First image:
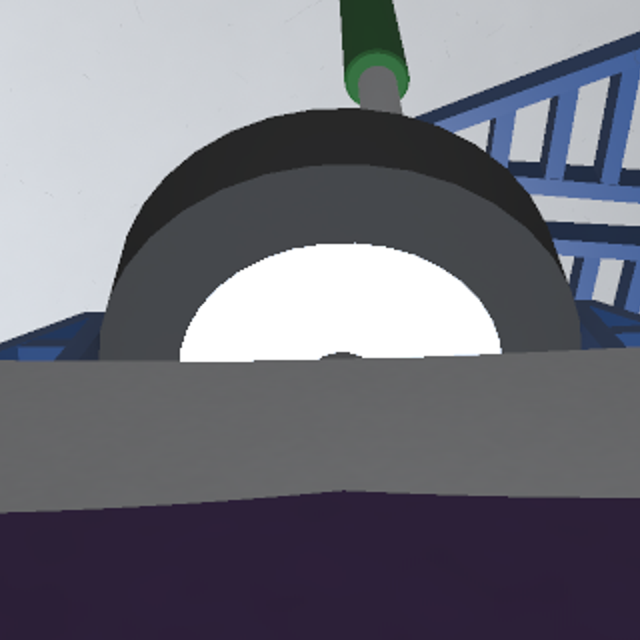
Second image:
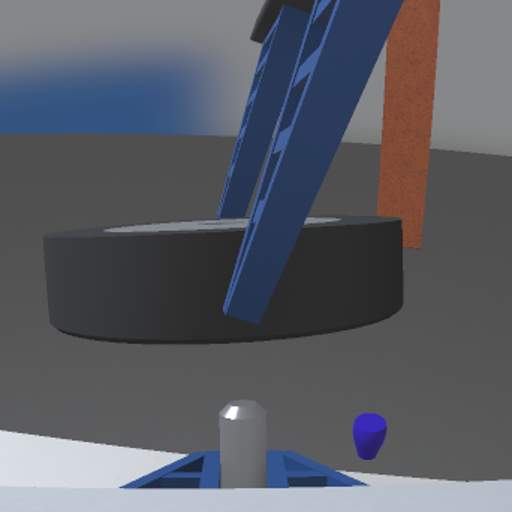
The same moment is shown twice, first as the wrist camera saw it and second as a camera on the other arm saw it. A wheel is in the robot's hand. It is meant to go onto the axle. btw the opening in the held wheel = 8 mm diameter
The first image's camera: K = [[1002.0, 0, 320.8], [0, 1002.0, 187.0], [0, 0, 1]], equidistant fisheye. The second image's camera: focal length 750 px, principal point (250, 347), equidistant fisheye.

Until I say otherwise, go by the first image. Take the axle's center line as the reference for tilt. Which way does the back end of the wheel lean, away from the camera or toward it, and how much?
Away from the camera, 2 degrees.
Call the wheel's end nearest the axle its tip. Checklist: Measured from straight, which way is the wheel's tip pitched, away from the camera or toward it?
The tip is pitched 2° toward the camera.
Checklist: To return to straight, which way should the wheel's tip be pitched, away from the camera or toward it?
The tip should be pitched 2° away from the camera.
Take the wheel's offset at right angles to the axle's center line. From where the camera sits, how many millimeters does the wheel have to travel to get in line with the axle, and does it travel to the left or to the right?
8.5 mm, to the right
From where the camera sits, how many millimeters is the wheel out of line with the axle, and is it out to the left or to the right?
8.5 mm, to the left
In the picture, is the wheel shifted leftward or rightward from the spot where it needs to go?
It's shifted leftward.
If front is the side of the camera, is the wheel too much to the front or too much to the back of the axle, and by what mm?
Too much to the back, 1.2 mm.
